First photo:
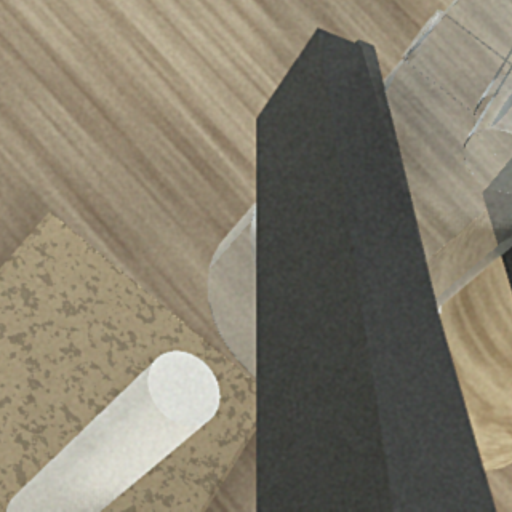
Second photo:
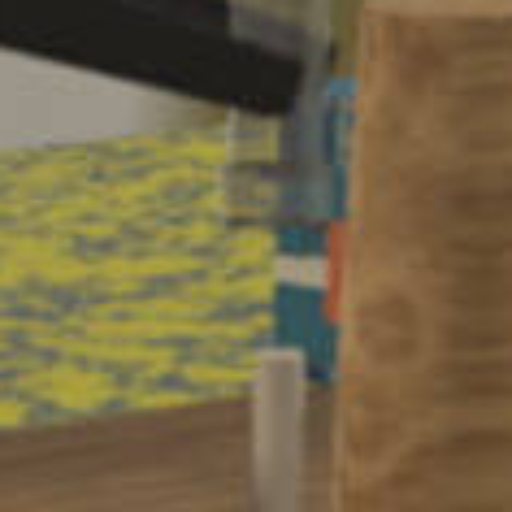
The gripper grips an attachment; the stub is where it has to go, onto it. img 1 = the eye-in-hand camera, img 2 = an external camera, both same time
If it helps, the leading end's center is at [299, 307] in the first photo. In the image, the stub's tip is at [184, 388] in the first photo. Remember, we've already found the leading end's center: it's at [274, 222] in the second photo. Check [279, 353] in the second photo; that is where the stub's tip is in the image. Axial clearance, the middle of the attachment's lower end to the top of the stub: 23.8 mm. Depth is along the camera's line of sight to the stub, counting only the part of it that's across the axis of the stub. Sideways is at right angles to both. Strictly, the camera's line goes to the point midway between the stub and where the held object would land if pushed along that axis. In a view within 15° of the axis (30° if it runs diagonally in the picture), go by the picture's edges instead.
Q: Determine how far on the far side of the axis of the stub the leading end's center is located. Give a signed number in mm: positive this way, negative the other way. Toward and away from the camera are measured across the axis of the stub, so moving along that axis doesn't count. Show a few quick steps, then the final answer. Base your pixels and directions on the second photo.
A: The second photo: leading end at [274, 222], stub at [279, 353]
The first photo: leading end at [299, 307], stub at [184, 388]
Let g be the gap along the axis, d the offset away from the second photo's camera, and s the offset to the right in the second photo
s ≈ -1.6 mm
In the second photo it looks 23.2 mm out along the axis: 0.98 g + 0.21 d = 23.2
In the first photo it looks 13.5 mm out along the axis: 0.58 g - 0.64 d + 0.5 s = 13.5
Solving: g = 23.8 mm, d = -0.7 mm
So: -0.7

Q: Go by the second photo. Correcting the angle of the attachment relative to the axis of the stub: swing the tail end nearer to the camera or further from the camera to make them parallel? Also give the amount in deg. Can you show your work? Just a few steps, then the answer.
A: If it were straight, the attachment would be seen about 80° from end-on
It's seen about 83° from end-on
Its tail end leans 83 - 80 = 3° further from the camera, so its leading end points nearer to the camera
So: nearer, 3°

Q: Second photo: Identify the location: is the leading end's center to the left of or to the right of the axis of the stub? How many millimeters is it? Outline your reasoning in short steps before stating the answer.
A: Leading end at [274, 222], stub at [279, 353]
Gap along the axis ≈ 23.8 mm
Pushed straight on, it lands at [270, 353]
Its miss has a component of 9.1 px to the left
Scale that way ≈ 5.64 px/mm
Offset = 9.1 / 5.64 = 1.6 mm
So: left, 1.6 mm
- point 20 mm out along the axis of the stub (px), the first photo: [271, 309]
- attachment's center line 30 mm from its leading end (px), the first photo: [464, 146]
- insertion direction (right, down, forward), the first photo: [-0.40, 0.53, 0.75]
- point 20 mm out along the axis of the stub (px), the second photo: [282, 242]
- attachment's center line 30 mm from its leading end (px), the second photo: [279, 51]
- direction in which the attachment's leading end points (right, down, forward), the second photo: [0.01, 0.97, 0.26]
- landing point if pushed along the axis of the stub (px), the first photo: [191, 402]

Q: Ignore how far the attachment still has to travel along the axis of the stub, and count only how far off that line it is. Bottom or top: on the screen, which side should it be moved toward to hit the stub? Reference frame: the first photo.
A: top

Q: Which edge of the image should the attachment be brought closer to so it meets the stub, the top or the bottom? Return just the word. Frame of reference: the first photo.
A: top
